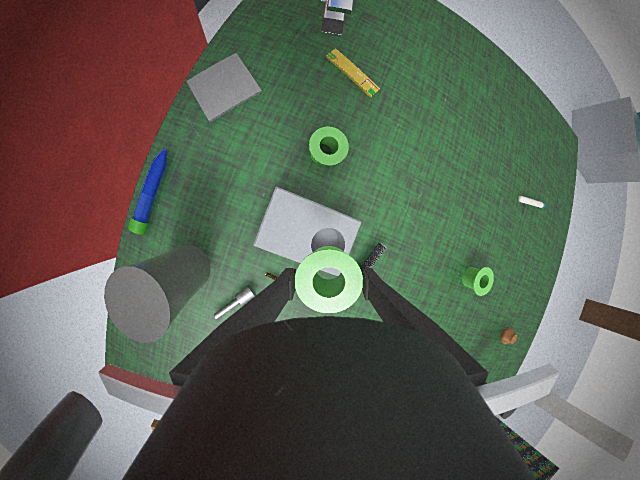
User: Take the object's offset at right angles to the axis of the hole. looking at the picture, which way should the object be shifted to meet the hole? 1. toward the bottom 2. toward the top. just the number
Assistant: 2

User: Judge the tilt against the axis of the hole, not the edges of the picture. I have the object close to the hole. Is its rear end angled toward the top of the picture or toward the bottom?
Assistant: Bottom

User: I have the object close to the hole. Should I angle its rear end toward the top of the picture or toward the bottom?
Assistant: Top

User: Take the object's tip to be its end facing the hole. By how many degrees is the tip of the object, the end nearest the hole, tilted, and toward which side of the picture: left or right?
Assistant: 12° to the right

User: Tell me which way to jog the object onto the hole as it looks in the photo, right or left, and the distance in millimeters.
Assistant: Right, 14.4 millimeters

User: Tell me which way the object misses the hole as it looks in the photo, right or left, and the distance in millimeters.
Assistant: Left, 14.4 millimeters
